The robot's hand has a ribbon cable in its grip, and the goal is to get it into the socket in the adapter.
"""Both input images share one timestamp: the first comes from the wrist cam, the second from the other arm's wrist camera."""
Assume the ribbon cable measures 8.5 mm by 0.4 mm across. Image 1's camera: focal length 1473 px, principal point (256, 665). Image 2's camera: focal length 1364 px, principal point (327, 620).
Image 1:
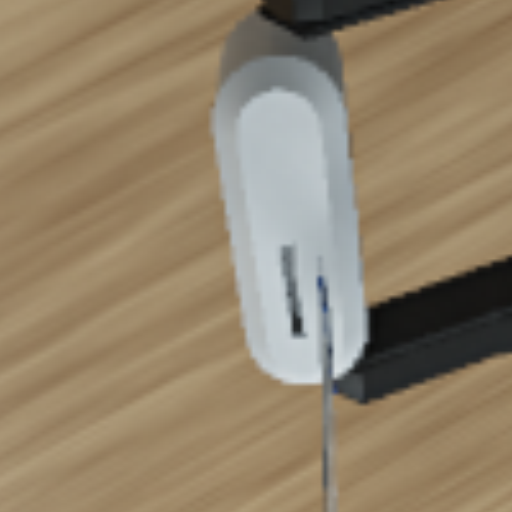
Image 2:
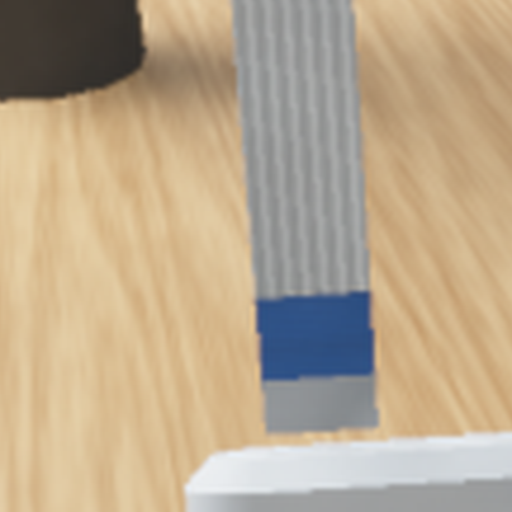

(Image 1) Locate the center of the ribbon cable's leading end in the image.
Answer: (325, 298)

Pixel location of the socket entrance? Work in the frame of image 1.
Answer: (292, 291)

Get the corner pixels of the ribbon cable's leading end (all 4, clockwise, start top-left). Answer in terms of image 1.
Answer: (318, 256), (322, 255), (332, 339), (328, 339)

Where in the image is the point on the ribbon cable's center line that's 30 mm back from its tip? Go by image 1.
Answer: (330, 478)

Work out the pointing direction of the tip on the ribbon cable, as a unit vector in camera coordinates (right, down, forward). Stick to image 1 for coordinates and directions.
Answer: [0.02, -0.65, 0.76]

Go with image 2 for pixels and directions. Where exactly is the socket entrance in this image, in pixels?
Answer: (328, 448)

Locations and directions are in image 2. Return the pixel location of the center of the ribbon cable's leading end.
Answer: (322, 431)

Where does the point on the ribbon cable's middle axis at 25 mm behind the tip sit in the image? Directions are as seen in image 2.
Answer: (297, 76)

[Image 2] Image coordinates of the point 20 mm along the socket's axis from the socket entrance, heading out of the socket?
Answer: (310, 178)

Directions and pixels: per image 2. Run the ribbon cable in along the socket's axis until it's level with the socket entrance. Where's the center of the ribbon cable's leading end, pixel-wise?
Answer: (323, 453)

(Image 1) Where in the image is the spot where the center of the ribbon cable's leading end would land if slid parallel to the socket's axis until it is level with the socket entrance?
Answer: (325, 290)

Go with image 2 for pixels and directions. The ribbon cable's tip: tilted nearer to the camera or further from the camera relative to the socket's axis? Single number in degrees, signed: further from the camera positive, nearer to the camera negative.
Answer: 0.1
